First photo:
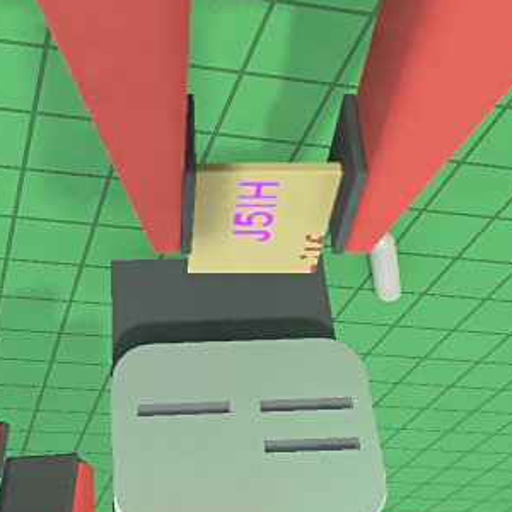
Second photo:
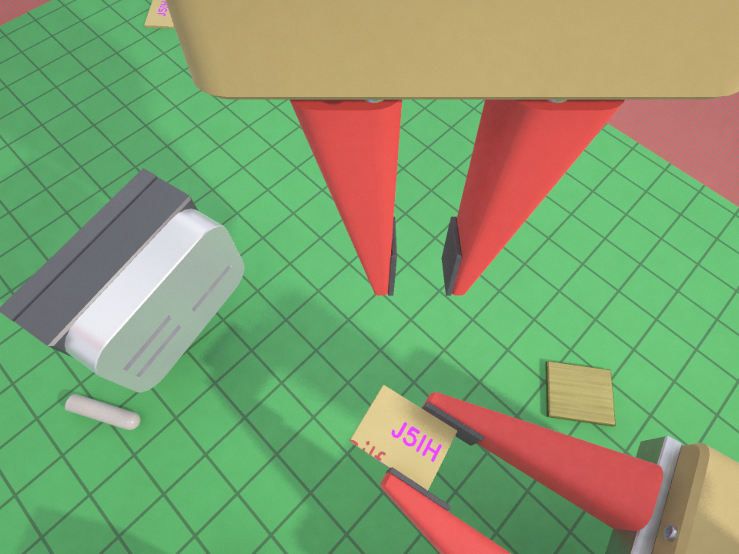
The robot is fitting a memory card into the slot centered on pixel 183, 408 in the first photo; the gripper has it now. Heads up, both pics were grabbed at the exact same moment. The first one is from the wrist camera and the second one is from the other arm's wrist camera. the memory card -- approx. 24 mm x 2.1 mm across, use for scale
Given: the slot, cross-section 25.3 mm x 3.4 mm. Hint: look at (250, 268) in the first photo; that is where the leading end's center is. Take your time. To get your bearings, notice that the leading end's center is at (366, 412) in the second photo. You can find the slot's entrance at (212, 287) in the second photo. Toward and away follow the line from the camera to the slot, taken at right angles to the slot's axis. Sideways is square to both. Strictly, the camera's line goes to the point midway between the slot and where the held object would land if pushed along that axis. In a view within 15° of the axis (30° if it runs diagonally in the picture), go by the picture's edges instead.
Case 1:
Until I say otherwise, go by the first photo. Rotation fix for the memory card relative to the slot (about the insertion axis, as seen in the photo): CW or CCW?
CCW
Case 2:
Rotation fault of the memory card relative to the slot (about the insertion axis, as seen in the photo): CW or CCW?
CW
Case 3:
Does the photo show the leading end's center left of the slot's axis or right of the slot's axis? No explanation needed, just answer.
right
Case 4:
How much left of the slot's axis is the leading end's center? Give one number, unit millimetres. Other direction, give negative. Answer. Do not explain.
-11
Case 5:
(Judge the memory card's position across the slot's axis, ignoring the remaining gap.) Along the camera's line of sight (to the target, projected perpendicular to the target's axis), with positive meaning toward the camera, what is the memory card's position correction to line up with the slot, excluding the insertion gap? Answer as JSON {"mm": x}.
{"mm": -6}
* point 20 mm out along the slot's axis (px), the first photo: (186, 377)
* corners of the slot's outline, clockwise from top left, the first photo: (136, 404), (230, 401), (231, 413), (137, 416)
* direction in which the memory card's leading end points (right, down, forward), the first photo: [0.00, 0.57, 0.82]
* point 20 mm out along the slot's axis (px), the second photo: (248, 310)
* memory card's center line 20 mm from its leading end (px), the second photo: (413, 442)
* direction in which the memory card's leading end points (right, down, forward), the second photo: [-0.85, -0.48, 0.21]
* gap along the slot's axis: 85 mm
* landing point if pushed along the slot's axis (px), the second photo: (191, 299)
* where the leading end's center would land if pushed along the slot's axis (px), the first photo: (223, 434)
